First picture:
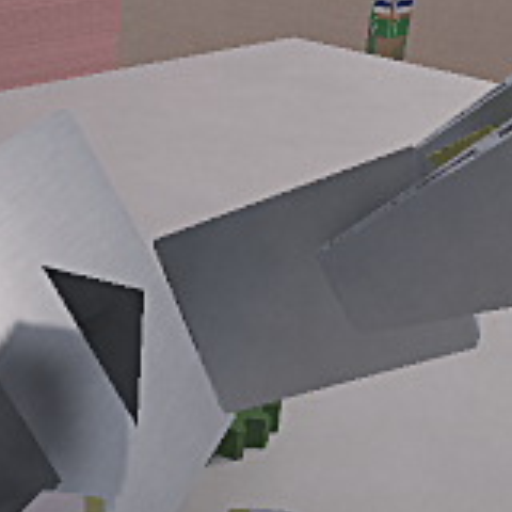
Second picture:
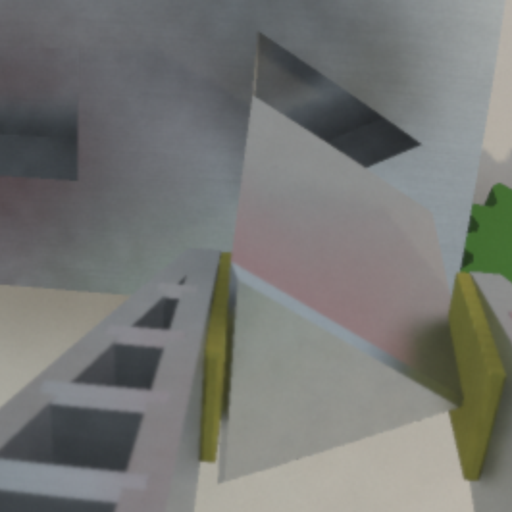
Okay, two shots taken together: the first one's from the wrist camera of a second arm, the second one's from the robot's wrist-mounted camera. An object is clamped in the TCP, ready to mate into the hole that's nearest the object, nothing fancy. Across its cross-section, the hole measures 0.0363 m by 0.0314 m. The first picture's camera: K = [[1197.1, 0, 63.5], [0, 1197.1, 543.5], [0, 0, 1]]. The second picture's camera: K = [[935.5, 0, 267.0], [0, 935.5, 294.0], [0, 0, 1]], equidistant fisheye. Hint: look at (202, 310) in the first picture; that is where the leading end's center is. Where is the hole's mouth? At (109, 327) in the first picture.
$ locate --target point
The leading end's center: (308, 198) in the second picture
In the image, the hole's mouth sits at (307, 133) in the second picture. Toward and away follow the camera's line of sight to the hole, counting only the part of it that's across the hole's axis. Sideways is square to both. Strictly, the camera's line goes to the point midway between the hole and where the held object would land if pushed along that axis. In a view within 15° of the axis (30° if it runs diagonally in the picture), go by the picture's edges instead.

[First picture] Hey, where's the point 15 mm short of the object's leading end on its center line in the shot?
(274, 287)
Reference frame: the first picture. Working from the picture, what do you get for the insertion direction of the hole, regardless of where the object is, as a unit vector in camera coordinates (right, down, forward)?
[-0.77, 0.28, 0.57]
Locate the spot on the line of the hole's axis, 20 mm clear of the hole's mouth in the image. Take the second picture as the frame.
(309, 172)
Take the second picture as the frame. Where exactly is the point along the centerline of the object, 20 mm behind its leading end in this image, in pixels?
(308, 265)
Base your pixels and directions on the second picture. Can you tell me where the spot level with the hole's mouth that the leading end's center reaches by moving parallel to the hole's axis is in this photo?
(307, 159)
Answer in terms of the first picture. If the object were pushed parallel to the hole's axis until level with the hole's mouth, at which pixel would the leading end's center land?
(122, 348)
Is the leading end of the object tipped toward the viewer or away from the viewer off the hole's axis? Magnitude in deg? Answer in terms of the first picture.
1° toward
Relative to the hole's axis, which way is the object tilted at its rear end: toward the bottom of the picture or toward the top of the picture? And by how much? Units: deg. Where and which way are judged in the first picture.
7° down
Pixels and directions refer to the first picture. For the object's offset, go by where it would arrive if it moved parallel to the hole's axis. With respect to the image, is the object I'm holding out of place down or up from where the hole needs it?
down
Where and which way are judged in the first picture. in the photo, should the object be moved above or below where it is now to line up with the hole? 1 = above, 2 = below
1
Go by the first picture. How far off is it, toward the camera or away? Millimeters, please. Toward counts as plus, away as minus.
-1.3 mm
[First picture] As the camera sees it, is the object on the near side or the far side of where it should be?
the far side
